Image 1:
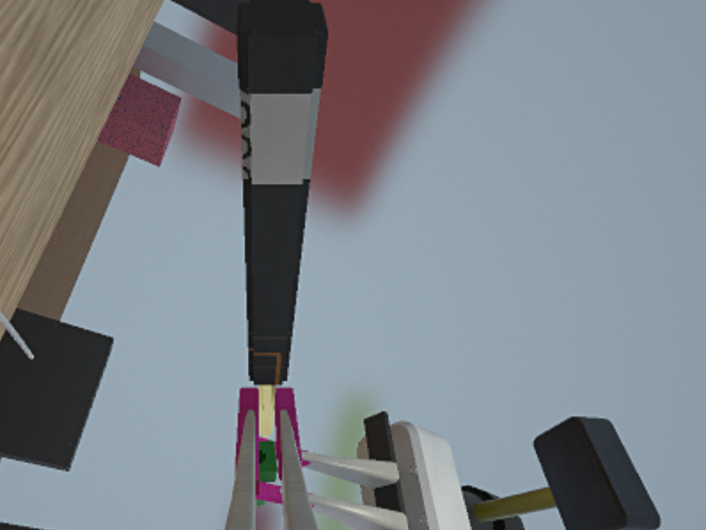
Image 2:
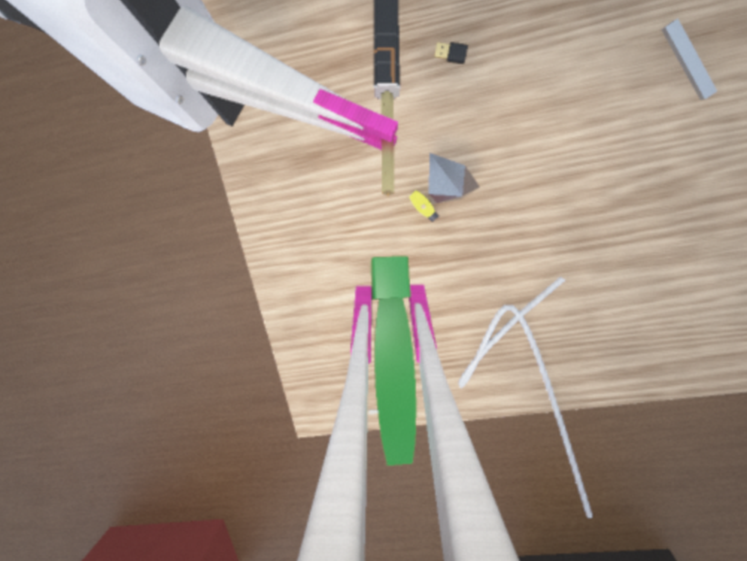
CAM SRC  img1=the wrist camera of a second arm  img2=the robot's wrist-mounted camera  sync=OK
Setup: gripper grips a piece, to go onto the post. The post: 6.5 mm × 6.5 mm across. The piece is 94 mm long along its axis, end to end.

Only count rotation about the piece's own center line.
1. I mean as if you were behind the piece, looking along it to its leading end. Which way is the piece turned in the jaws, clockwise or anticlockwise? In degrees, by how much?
Clockwise, 4.7°

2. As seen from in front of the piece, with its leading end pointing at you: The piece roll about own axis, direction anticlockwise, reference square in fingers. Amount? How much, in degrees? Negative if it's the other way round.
4.7
